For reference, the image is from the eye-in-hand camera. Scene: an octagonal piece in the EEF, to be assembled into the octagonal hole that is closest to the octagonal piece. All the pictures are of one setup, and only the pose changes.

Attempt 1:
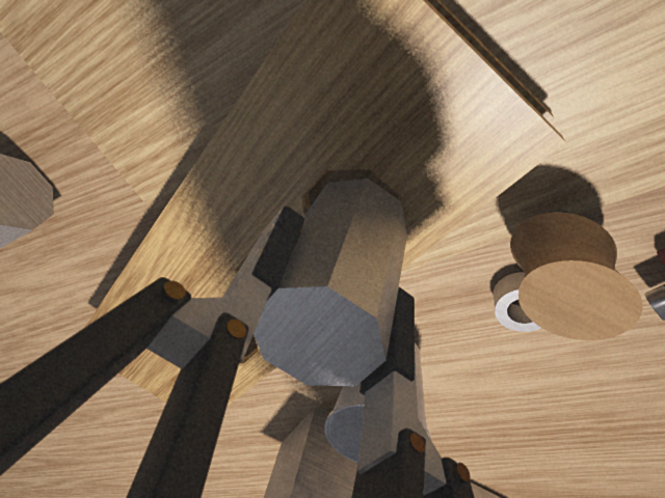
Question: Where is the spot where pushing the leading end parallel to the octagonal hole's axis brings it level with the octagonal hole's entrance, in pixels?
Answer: (358, 218)
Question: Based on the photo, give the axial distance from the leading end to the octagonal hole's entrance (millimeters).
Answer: 3.9

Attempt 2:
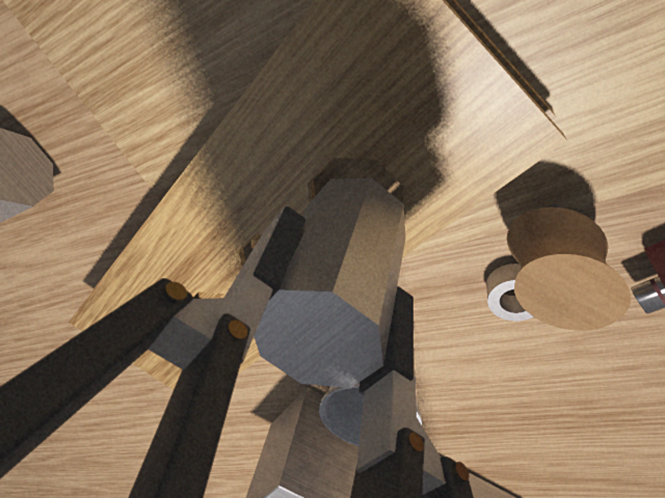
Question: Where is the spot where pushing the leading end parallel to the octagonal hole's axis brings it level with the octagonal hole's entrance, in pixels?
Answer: (360, 207)
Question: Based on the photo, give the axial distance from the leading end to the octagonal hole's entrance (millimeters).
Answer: 11.0

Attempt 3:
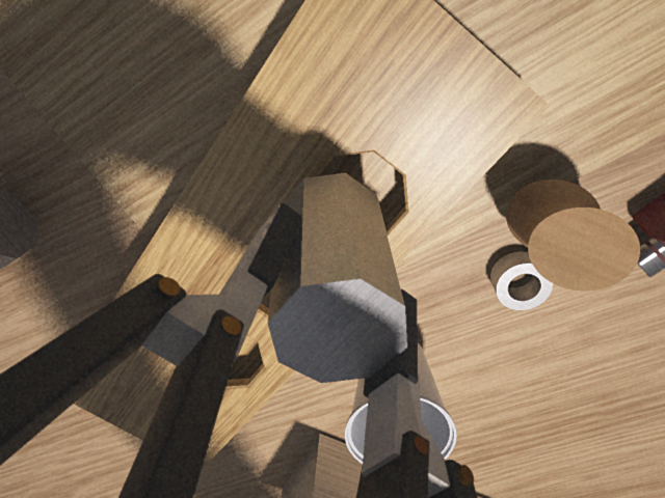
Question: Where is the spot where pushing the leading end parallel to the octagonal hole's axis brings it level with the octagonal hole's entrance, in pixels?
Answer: (333, 206)
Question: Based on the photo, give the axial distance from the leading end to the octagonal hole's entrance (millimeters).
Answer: 13.4

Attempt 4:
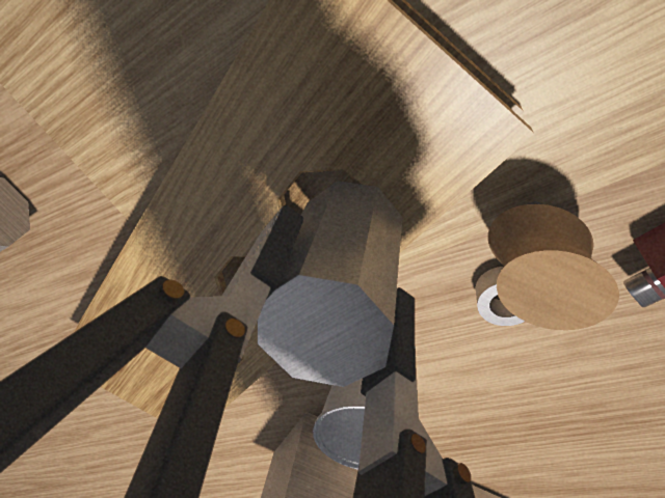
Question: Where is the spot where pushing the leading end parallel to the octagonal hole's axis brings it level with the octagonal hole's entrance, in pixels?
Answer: (352, 224)
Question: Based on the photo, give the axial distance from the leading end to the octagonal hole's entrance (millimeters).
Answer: 1.9
